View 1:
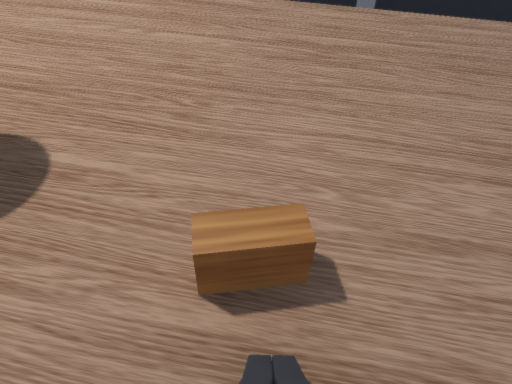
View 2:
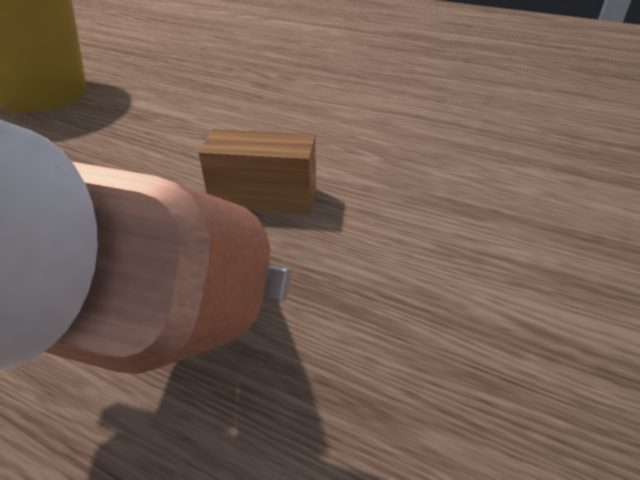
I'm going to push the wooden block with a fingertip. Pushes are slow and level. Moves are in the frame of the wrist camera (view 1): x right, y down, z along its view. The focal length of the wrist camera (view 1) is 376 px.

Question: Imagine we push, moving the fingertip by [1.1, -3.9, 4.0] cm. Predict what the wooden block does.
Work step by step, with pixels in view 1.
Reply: The push goes from [270, 379] to [290, 256].
In view 1, it goes mostly up.
The center of mass is at [251, 249]. Projected to the push's height, it's at [250, 260].
The push's line passes right of the center of mass.
Pushing up, right of the center of mass, turns it counterclockwise.
Answer: It slides, and turns counterclockwise by about 35° (seen from above).
